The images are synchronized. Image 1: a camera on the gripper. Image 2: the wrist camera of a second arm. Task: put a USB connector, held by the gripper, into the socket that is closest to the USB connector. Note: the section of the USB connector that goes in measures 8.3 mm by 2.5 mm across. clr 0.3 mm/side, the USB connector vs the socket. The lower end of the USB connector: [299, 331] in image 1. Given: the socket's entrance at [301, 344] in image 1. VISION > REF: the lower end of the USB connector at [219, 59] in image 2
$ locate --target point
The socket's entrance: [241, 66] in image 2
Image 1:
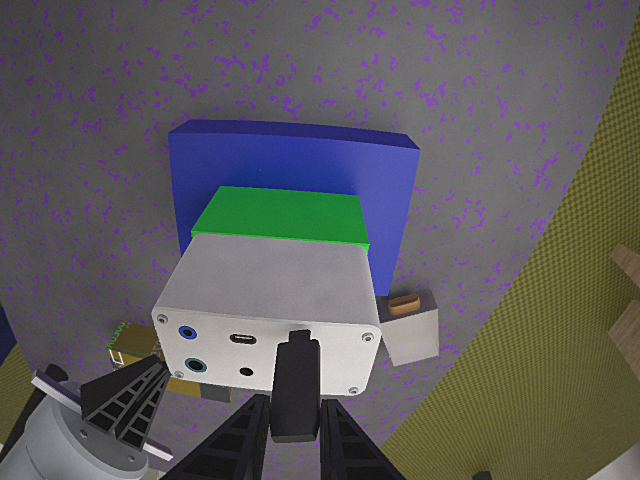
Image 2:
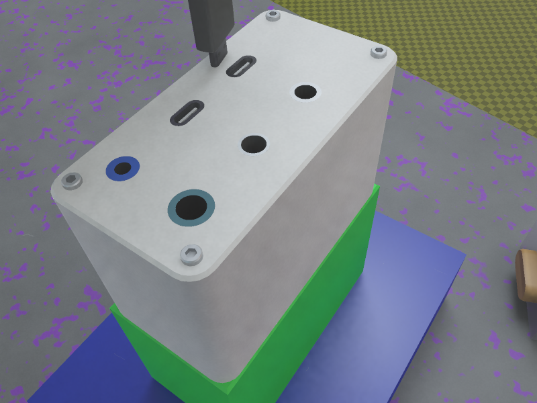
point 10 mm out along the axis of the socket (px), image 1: [300, 364]
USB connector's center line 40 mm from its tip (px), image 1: [294, 425]
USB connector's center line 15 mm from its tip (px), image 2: [212, 10]
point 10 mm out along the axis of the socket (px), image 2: [238, 34]
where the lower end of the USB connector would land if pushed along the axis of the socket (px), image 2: [219, 60]
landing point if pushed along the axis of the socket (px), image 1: [299, 331]
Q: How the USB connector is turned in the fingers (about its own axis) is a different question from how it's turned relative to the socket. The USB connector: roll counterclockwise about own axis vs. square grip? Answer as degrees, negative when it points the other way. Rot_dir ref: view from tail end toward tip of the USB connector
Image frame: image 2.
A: 15
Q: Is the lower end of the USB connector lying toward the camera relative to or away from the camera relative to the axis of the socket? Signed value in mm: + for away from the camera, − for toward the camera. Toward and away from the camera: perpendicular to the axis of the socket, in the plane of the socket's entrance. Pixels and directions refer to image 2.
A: 4.0
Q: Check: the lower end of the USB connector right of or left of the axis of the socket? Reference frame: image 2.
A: left
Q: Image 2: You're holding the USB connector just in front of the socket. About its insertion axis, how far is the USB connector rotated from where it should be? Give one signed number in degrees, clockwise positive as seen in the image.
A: -15°
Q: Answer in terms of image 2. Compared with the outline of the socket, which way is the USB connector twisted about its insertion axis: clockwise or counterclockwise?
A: It's twisted counterclockwise.
